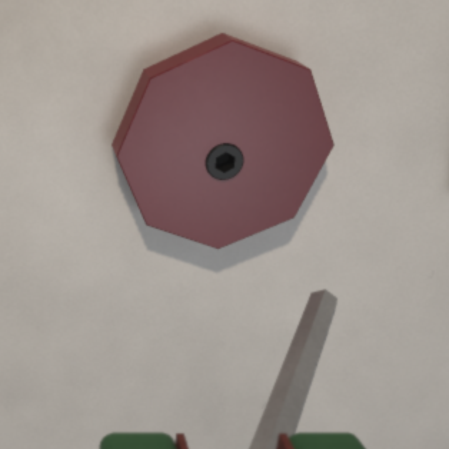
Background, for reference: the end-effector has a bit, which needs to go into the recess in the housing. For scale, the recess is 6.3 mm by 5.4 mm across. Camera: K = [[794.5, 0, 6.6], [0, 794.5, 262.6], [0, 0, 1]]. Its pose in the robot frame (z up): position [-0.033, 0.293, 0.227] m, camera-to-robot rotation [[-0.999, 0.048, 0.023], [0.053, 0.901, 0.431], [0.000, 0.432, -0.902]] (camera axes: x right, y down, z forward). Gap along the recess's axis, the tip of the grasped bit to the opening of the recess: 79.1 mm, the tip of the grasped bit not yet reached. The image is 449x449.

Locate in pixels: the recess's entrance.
[225, 162]

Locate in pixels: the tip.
[323, 301]

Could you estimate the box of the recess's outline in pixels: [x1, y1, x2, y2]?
[215, 152, 235, 172]

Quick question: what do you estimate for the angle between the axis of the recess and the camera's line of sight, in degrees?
24

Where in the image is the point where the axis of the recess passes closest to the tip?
[327, 293]

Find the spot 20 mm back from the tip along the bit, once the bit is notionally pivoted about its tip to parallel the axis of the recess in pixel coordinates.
[365, 357]

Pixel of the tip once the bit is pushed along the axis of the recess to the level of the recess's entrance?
[222, 168]

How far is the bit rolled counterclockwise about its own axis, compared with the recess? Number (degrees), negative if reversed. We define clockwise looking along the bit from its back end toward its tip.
-3

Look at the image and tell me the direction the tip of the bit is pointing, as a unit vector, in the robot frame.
[-0.47, 0.02, -0.88]

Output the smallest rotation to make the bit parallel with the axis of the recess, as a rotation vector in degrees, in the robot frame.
[-1, -28, 0]

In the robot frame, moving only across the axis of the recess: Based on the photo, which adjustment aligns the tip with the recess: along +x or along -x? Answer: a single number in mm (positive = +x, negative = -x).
-0.6

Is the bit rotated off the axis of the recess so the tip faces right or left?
Right

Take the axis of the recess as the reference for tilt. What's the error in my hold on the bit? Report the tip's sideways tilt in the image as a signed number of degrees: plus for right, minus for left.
28°

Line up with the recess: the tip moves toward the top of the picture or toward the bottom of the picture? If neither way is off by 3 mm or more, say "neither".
neither

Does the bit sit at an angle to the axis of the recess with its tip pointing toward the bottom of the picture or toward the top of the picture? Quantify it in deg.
0°

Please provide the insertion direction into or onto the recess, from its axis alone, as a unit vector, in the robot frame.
[0.00, 0.00, -1.00]

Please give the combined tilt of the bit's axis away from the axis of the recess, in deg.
28
